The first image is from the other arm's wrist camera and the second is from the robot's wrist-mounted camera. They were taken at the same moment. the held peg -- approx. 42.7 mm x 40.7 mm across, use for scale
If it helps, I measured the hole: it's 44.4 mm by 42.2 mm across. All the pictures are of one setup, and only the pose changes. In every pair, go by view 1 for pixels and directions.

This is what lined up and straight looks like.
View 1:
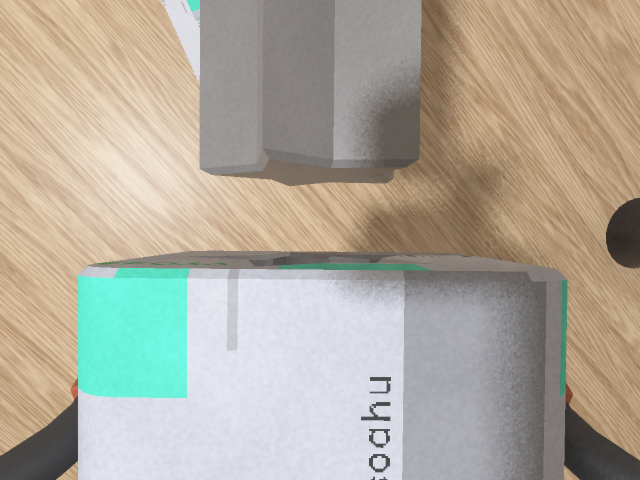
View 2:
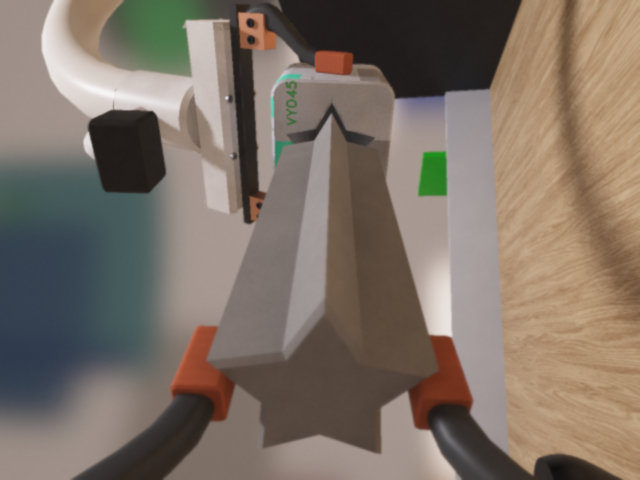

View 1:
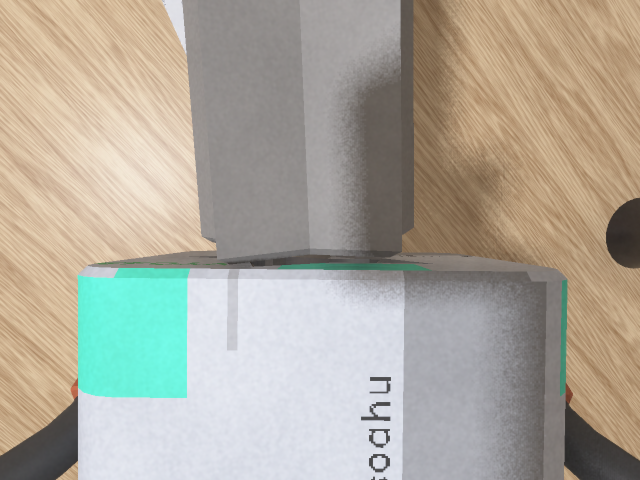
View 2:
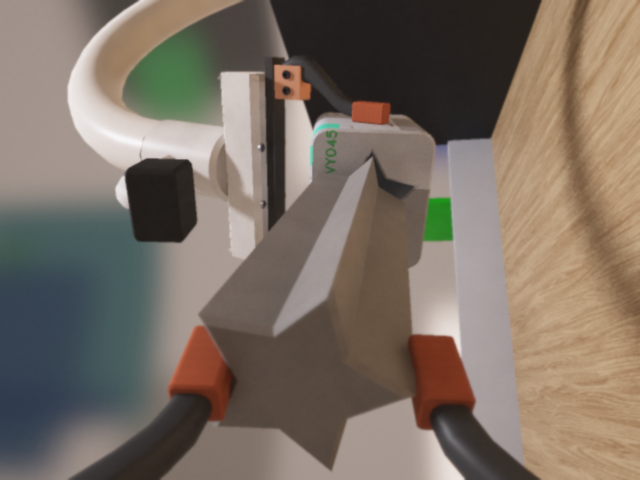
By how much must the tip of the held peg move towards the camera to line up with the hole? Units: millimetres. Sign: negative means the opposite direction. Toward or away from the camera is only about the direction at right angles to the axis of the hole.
-5.7
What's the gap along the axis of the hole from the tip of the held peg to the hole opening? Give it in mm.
3.0 mm

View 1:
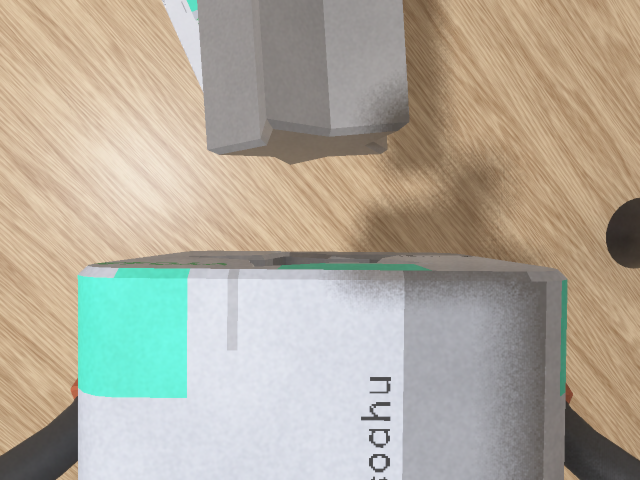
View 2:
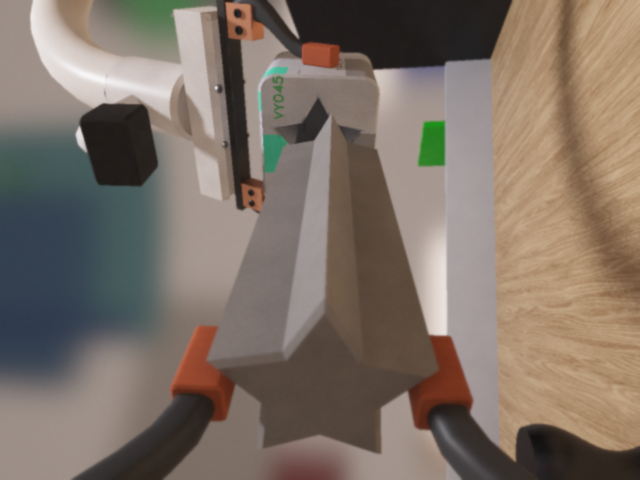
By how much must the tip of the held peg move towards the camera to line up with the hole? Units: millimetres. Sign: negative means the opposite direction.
+6.7
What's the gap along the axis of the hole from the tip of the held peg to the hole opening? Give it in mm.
22.9 mm

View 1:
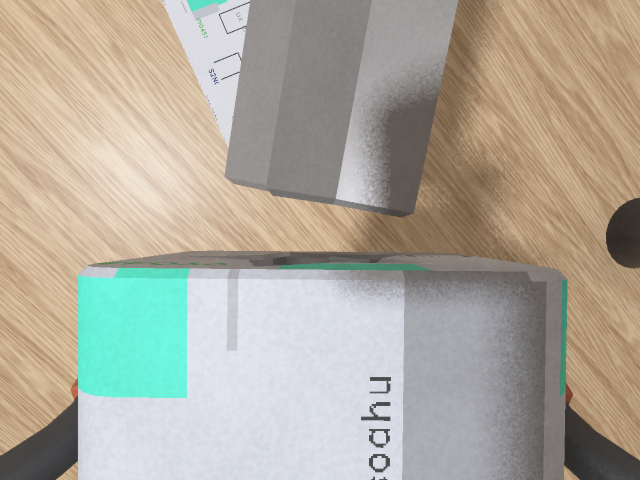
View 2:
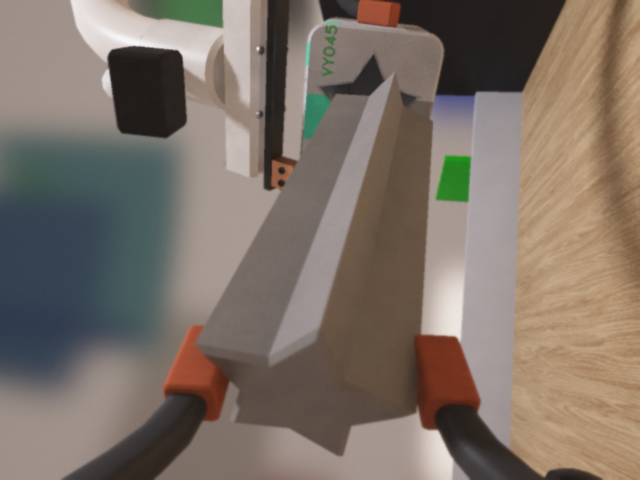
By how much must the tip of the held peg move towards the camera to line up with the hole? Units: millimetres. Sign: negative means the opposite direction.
+6.5
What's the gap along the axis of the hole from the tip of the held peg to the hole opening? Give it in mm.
11.9 mm

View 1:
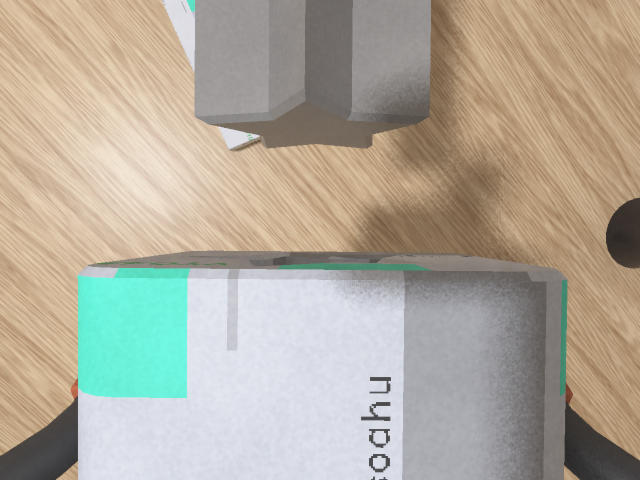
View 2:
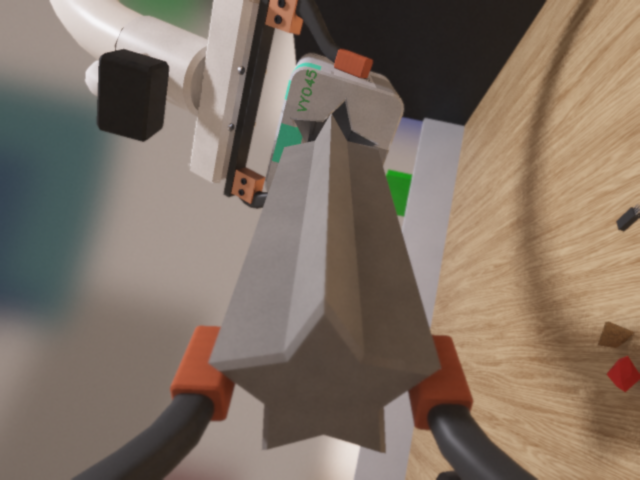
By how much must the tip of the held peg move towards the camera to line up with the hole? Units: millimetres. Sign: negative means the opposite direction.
0.0
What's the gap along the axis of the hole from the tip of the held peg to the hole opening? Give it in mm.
24.8 mm
